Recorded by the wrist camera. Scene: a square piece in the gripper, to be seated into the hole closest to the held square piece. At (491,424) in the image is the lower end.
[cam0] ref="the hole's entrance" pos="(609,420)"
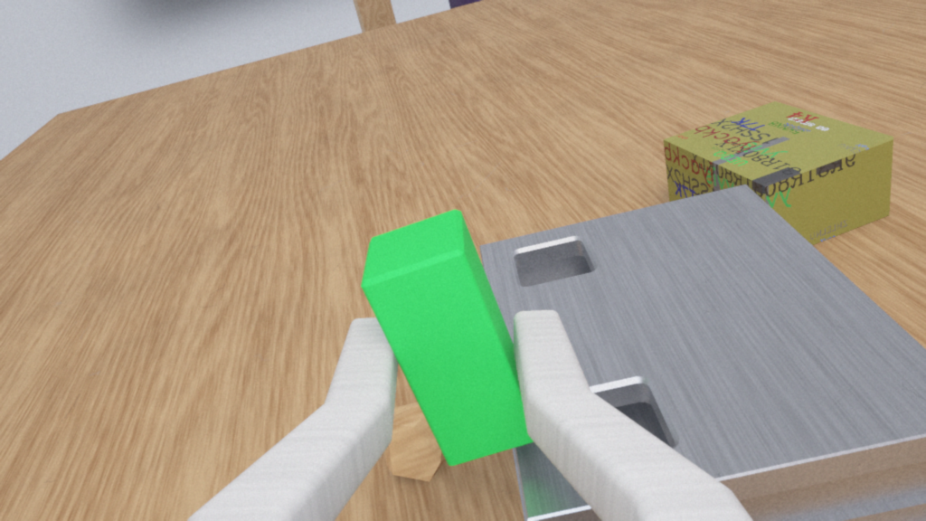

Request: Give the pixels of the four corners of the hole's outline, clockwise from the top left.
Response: (550,398), (646,377), (677,445), (568,468)
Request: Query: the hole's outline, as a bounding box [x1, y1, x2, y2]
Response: [550, 377, 677, 468]
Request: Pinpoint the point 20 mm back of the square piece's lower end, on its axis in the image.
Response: (459,352)
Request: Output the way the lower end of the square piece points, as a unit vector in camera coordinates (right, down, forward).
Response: [0.33, 0.84, 0.43]
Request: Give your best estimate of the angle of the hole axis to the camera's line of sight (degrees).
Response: 48
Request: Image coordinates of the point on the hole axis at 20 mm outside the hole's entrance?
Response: (597,345)
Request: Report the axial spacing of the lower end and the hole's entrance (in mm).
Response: 5
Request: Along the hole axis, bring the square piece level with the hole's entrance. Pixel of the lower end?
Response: (495,440)
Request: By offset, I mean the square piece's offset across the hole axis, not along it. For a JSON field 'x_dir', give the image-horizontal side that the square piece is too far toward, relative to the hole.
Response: left
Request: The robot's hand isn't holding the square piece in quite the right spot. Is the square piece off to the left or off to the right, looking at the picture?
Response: It's off to the left.
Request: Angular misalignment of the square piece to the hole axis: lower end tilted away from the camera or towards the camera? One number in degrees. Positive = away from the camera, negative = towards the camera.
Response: -1
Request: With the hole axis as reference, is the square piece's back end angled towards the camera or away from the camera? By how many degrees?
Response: 1° away
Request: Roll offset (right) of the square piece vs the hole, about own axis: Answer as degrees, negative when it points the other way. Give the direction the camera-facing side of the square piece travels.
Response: -1
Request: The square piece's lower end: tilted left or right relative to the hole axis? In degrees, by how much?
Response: 7° right
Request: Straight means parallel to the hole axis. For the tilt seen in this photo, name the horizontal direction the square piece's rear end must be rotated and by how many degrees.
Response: Right, 7°
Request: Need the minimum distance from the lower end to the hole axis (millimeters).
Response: 25
